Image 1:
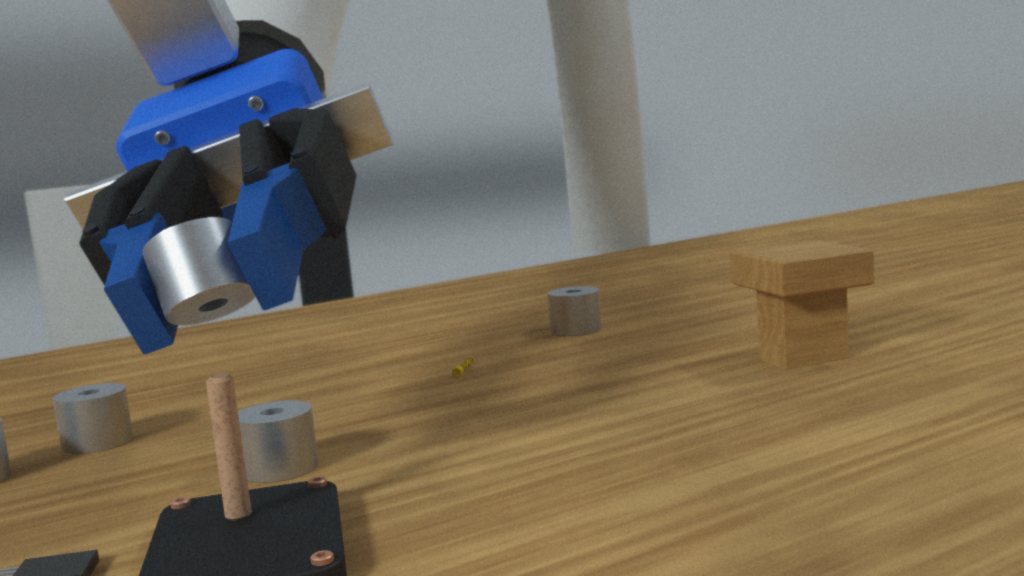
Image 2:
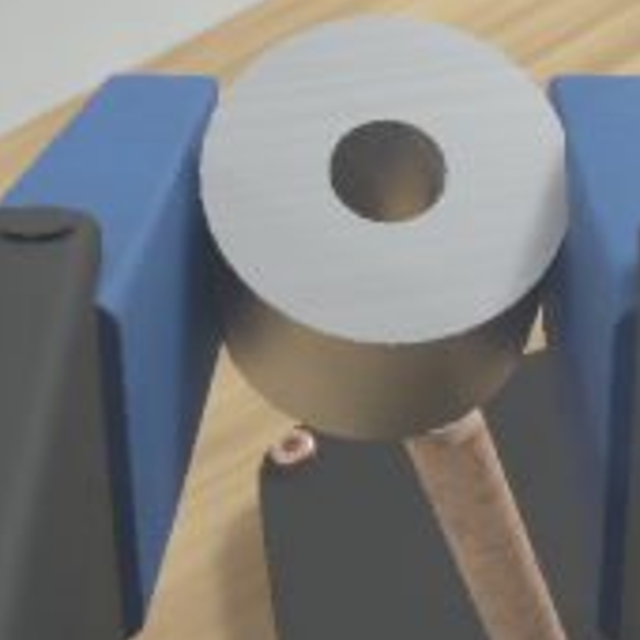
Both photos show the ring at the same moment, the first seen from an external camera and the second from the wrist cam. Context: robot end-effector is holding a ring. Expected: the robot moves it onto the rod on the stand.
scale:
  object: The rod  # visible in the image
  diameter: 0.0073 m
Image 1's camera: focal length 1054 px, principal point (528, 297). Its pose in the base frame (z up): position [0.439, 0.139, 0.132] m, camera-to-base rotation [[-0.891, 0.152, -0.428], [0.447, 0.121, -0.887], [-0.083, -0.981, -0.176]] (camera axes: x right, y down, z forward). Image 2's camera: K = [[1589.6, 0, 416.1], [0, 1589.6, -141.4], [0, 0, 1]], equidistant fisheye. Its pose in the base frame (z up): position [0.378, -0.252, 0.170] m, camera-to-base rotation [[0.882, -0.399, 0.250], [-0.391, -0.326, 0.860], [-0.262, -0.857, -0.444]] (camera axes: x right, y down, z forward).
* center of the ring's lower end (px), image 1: (213, 305)
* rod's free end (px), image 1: (219, 375)
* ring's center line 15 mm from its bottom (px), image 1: (195, 256)
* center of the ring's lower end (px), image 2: (374, 290)
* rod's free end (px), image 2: (436, 411)
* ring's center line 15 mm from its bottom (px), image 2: (384, 205)
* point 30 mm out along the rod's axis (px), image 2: (338, 159)
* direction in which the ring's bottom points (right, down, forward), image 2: [-0.07, 0.64, 0.77]
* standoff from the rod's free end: 19.1 mm
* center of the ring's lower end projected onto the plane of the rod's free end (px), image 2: (435, 442)
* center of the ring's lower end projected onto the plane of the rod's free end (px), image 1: (222, 372)
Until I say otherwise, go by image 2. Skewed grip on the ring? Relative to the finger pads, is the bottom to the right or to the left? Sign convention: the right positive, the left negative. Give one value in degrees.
-4
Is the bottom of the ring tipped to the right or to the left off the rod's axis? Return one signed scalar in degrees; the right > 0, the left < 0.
-11
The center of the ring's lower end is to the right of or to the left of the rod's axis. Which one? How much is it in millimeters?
left, 1.1 mm
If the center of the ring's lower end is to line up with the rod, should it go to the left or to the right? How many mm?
right, 1.1 mm
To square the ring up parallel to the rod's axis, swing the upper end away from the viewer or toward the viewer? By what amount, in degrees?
away, 28°
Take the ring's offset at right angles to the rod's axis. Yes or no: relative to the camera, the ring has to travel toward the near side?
No
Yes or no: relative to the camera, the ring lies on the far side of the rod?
No
